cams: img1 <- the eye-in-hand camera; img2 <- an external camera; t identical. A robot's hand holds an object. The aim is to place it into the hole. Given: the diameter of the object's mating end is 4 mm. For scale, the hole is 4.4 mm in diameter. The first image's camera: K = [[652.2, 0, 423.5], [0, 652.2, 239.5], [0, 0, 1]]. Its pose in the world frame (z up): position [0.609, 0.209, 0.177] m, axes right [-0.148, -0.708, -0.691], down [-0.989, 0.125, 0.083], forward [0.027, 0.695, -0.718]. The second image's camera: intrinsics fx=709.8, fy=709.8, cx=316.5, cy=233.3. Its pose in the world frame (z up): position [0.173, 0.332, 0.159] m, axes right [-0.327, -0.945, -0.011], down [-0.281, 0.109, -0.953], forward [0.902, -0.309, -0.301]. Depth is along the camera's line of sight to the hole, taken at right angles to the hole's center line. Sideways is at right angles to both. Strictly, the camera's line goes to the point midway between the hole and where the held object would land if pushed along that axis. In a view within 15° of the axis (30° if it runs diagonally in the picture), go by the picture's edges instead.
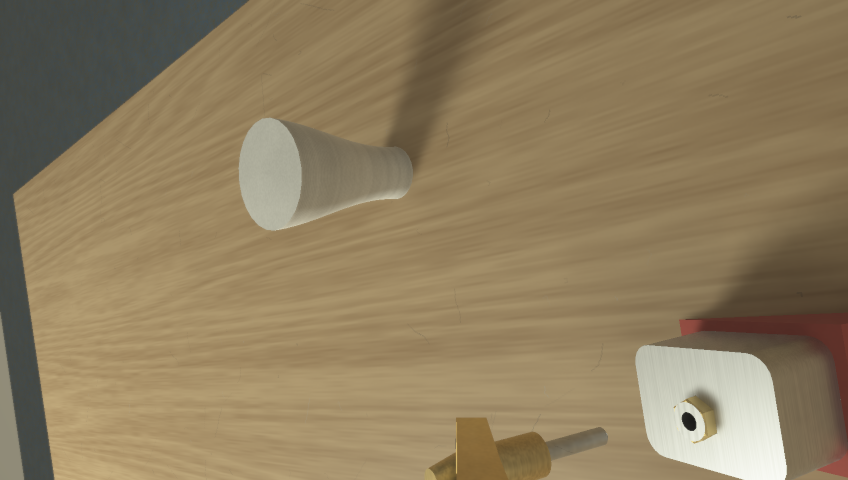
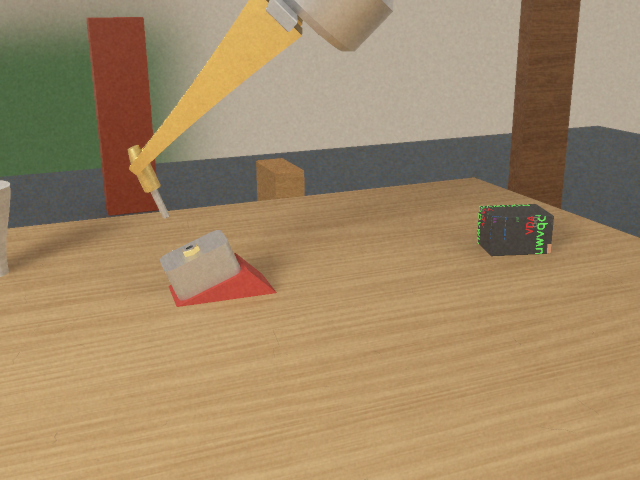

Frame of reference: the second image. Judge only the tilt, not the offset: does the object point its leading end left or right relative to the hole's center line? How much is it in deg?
left, 1°

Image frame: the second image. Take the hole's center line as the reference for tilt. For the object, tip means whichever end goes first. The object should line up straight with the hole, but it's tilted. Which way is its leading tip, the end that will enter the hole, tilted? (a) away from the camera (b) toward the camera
b

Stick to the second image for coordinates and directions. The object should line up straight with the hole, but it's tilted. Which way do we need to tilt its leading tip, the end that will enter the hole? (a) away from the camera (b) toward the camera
a

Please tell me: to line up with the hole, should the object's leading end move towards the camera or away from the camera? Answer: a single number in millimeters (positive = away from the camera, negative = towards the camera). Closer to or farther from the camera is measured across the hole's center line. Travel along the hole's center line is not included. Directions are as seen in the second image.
-1.4
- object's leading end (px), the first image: [603, 435]
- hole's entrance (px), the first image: [689, 421]
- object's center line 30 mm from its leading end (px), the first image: [489, 468]
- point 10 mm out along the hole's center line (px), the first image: [657, 432]
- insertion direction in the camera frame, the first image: [0.90, -0.12, 0.42]
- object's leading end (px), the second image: [166, 217]
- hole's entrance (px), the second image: [189, 247]
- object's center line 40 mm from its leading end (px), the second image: [135, 152]
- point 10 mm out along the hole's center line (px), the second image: [182, 232]
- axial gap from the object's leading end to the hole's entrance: 21.8 mm
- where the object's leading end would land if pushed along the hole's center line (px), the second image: [182, 249]
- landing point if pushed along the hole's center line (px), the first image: [675, 412]

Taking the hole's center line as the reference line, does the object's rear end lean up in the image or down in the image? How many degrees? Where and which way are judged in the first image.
up, 1°

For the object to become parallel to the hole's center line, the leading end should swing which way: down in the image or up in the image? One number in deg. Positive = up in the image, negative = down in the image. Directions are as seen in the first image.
1
